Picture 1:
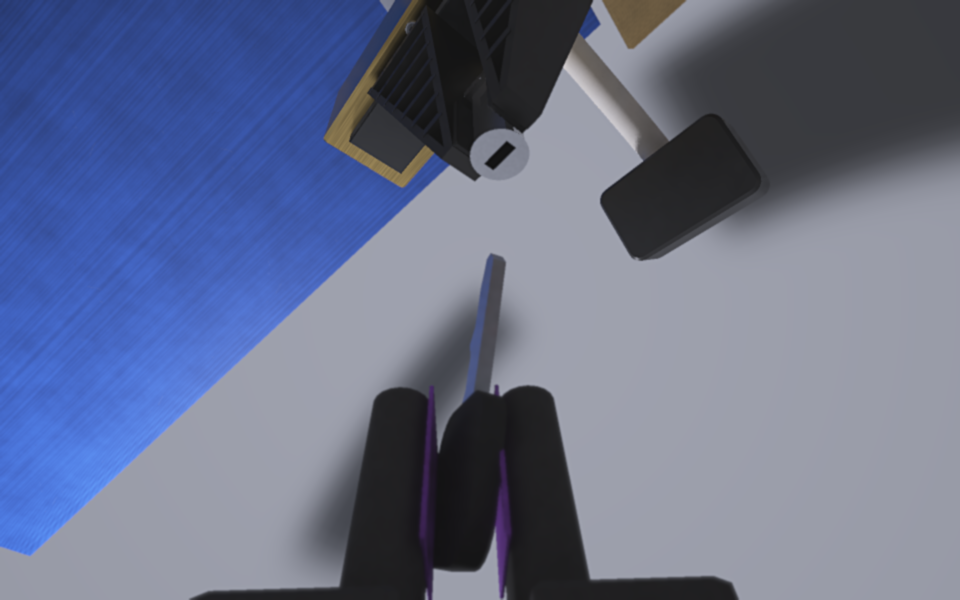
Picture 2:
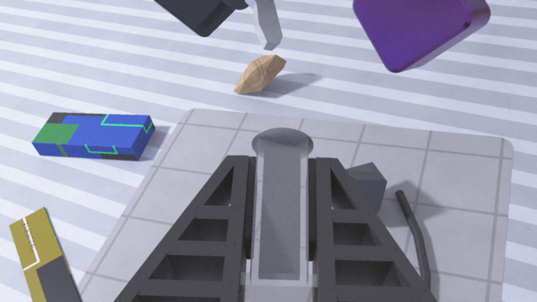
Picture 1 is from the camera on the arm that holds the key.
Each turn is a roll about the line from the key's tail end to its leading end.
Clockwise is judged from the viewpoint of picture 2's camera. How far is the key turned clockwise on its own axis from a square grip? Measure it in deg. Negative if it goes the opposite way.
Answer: -17
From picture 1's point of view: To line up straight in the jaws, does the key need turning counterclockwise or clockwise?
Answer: Counterclockwise
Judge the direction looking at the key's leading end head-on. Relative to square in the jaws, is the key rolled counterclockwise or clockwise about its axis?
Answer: Counterclockwise
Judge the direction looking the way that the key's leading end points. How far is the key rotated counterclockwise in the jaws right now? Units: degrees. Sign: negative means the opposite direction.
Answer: -17
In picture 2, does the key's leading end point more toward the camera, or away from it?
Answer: Toward
